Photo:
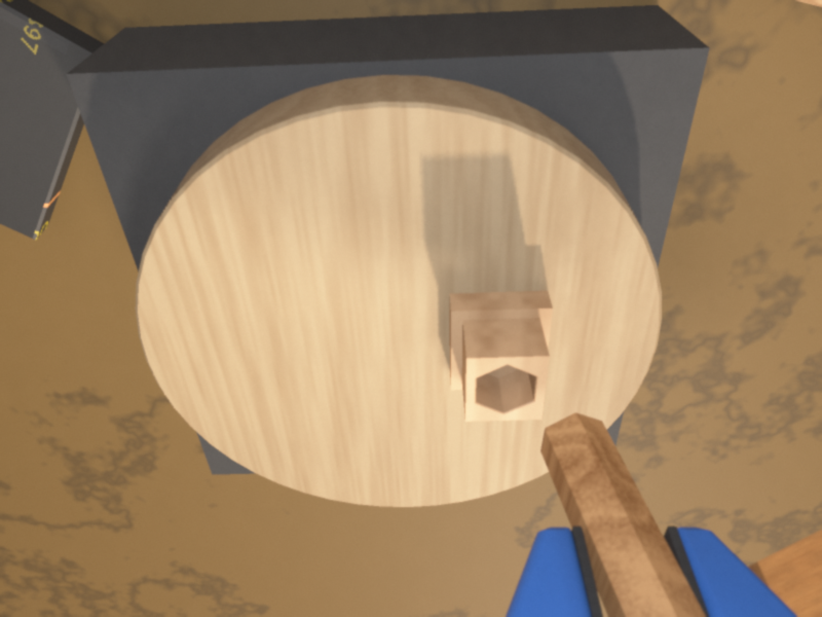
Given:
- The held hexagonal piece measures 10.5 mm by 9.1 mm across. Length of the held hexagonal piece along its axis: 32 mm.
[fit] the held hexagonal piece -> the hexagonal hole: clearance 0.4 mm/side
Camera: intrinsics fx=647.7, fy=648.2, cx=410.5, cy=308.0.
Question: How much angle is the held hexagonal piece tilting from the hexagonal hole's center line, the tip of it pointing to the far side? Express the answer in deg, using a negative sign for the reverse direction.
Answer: -2

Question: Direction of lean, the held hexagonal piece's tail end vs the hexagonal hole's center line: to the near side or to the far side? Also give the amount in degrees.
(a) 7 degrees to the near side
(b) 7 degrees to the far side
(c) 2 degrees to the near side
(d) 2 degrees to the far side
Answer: d

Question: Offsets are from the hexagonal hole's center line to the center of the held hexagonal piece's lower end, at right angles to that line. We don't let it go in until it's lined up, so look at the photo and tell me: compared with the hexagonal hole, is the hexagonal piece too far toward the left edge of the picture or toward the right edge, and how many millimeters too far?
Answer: Toward the right edge, 8.6 mm

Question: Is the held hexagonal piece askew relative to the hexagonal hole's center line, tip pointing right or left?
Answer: left

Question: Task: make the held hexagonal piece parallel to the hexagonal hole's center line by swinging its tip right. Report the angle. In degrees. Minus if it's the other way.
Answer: +9
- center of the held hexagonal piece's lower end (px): [570, 435]
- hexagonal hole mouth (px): [505, 390]
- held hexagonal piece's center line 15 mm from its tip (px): [609, 518]
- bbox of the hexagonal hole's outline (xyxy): [475, 366, 536, 412]
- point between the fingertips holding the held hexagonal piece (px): [620, 536]
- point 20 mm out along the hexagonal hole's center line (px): [521, 491]
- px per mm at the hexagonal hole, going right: 6.1
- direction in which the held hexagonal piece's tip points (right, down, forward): [-0.16, -0.61, 0.78]
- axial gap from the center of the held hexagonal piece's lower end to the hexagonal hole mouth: 9.9 mm
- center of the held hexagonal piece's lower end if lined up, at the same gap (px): [513, 435]
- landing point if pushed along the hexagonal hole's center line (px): [558, 389]
